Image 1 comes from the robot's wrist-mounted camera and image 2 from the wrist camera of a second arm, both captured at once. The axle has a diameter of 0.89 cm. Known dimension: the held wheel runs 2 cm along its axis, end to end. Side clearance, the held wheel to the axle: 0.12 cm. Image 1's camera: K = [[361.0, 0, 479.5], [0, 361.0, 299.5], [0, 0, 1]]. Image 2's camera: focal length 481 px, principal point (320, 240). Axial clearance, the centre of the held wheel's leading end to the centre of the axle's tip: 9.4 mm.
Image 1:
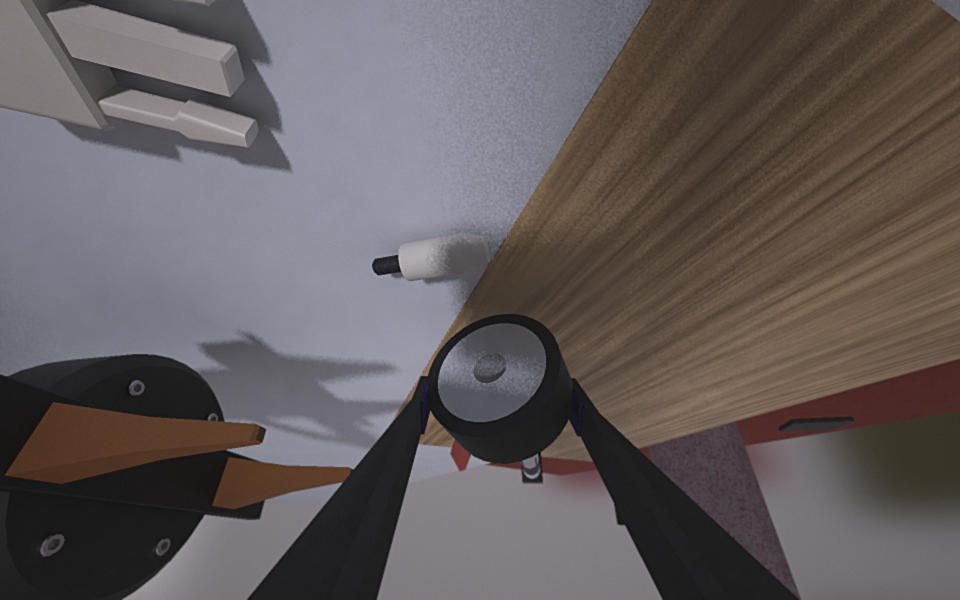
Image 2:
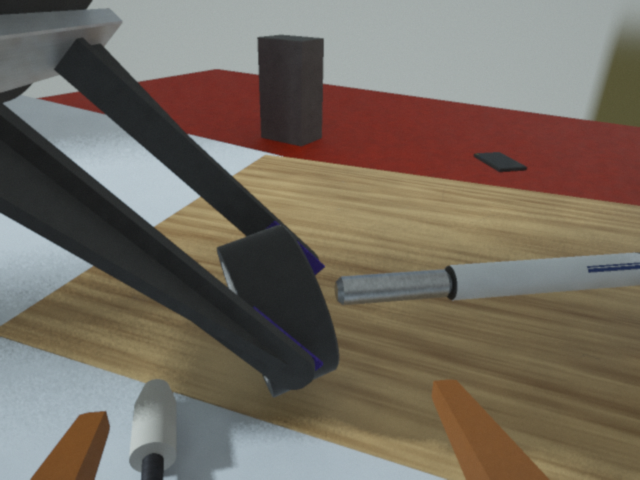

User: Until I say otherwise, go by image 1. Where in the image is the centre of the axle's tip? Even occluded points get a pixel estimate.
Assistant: (517, 405)
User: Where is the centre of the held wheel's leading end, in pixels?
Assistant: (509, 398)
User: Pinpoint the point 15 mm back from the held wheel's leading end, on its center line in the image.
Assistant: (494, 375)
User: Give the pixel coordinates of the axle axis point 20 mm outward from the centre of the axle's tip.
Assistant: (512, 386)
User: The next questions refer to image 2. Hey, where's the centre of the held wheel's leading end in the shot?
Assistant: (306, 296)
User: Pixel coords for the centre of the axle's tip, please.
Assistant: (336, 291)
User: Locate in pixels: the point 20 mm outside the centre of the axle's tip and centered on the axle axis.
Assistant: (270, 296)
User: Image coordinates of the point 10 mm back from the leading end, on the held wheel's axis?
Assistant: (275, 308)
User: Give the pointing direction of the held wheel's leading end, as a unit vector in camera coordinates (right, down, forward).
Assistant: [0.91, -0.34, 0.25]
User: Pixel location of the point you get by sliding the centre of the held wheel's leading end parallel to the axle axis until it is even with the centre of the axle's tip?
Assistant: (337, 293)
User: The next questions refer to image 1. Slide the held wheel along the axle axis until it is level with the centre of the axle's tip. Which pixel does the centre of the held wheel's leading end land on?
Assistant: (511, 407)
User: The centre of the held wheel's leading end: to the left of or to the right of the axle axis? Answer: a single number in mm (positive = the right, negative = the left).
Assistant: -2
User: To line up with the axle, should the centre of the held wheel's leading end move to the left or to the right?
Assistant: Right
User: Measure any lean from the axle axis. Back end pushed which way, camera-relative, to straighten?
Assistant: Toward the camera.
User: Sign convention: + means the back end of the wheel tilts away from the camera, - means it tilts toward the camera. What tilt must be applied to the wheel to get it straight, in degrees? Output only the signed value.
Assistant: -14.5
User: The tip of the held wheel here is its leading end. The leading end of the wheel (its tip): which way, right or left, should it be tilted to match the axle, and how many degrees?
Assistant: Left, 10.4°
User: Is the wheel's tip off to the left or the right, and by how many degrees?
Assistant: The right, 10.4°
